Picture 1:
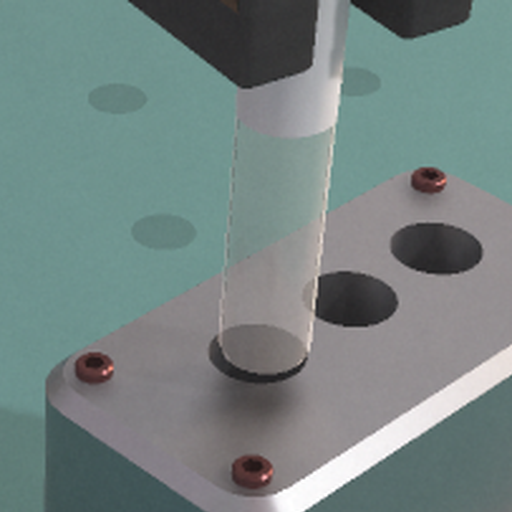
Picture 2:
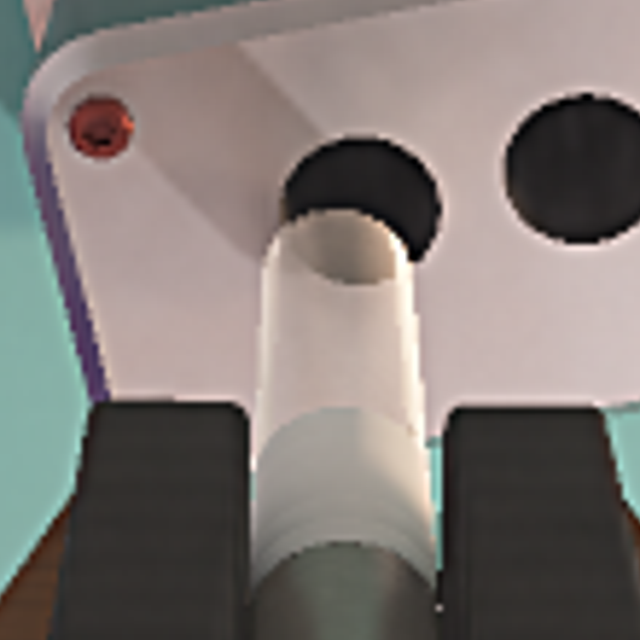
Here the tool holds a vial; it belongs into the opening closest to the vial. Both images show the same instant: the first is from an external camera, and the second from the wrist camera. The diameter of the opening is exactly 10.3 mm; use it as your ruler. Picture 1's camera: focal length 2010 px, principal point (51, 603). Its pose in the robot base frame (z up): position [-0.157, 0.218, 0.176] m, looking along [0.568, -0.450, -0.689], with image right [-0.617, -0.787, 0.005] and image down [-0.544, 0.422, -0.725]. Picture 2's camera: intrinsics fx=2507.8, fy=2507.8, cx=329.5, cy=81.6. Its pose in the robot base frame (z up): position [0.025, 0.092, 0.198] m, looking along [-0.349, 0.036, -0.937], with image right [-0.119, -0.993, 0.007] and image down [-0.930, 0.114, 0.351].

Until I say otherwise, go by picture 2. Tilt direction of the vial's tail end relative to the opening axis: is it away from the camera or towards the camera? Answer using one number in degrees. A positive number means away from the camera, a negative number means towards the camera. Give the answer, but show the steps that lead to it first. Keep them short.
Tip at (336, 271)
30 mm back along its center line: (341, 516)
If it were straight, that would be at (341, 516)
The difference has a component of 0.0 px towards the camera
At about 17.03 px/mm, that's 0.0 / 17.03 = 0.0 mm
Its tail end leans asin(0.0 / 30) = 0° that way
Answer: 0
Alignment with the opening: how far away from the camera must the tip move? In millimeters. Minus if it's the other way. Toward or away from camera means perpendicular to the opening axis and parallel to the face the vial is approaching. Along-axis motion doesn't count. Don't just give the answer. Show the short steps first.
Picture 2: tip at (336, 271), opening at (360, 211)
Picture 1: tip at (263, 349), opening at (257, 353)
Let g be the gap along the axis, d the offset away from picture 2's camera, and s the offset to the right in picture 2
s ≈ -1.6 mm
In picture 2 it looks 3.6 mm out along the axis: 0.4 g + 0.92 d + 0.01 s = 3.6
In picture 1 it looks 0.5 mm out along the axis: 0.81 g - 0.45 d + 0.38 s = 0.5
Solving: g = 2.9 mm, d = 2.7 mm
Answer: -2.7
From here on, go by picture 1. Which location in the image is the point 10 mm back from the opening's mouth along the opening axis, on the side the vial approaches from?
(265, 271)
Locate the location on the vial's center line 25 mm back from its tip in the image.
(284, 128)
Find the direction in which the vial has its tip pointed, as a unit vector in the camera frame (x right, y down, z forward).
[-0.01, 0.73, 0.69]
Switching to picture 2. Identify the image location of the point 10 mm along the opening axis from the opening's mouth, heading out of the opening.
(363, 278)
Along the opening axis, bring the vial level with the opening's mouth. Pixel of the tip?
(336, 252)
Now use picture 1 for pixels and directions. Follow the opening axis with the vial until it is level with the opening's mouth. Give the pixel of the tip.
(261, 371)
